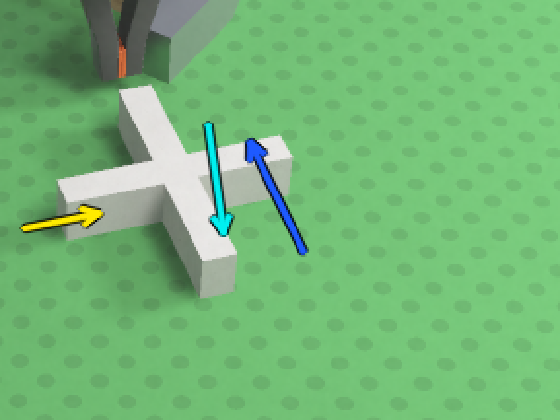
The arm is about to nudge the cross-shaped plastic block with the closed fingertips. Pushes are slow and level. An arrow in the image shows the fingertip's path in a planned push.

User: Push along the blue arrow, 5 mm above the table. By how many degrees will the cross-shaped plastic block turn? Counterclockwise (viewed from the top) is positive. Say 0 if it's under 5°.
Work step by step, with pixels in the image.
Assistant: The push goes from (303, 251) to (250, 142).
In the image, it goes mostly up.
The center of mass is at (174, 187). Projected to the push's height, it's at (173, 199).
The push's line passes right of the center of mass.
Pushing up, right of the center of mass, turns it counterclockwise.
Answer: 36
